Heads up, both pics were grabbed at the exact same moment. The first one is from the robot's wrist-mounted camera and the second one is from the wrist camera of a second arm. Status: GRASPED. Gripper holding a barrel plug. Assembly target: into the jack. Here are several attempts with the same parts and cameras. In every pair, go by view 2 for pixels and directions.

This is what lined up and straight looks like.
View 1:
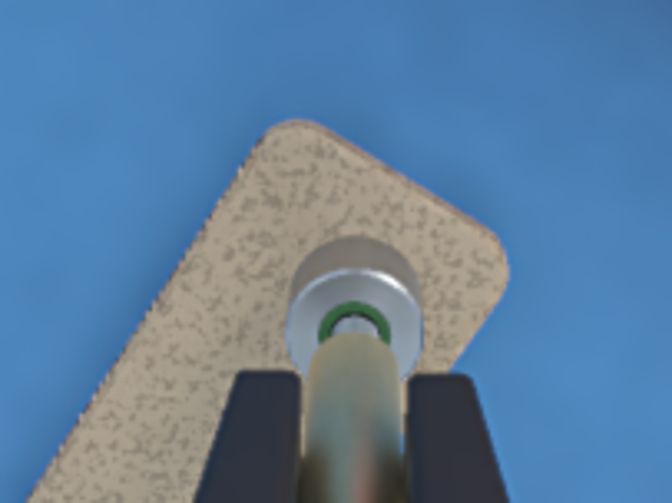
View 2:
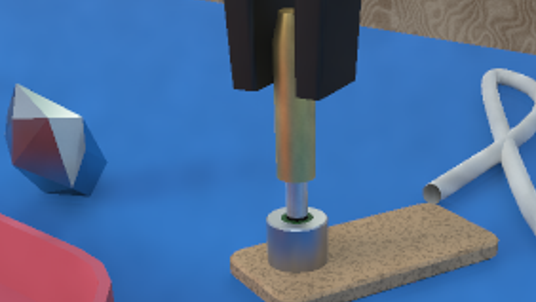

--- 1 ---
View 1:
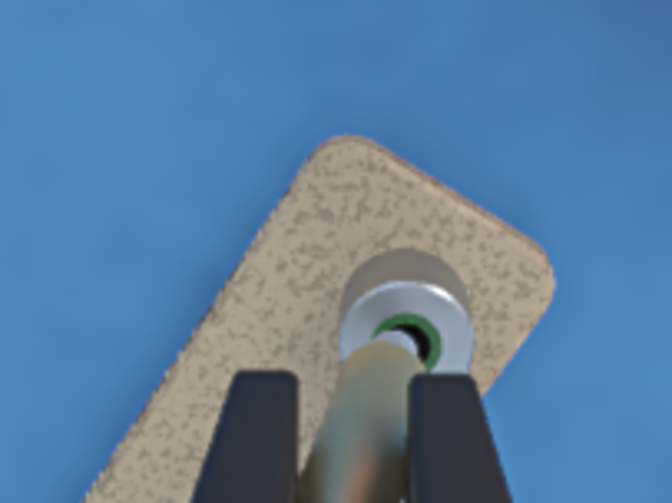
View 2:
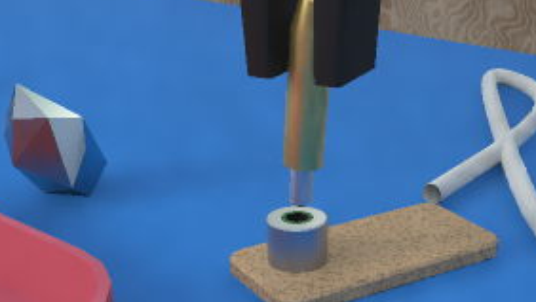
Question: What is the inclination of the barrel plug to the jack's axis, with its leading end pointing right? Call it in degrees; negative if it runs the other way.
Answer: -5
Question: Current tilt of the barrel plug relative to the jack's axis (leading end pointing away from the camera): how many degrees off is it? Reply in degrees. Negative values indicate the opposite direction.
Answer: 6
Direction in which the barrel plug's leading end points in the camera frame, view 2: [-0.09, 0.79, 0.60]
